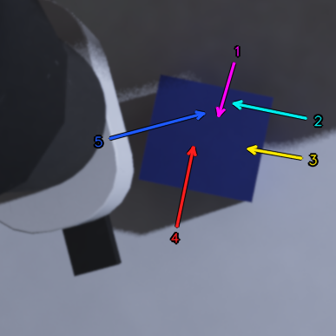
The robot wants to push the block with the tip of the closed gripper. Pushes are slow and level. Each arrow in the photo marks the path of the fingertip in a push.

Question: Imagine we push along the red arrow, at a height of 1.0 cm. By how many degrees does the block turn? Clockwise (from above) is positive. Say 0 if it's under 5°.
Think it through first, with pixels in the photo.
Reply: The push goes from (177, 226) to (193, 147).
In the photo, it goes mostly up.
The center of mass is at (208, 141).
The push's line passes left of the center of mass.
Pushing up, left of the center of mass, turns it clockwise.
Answer: 19
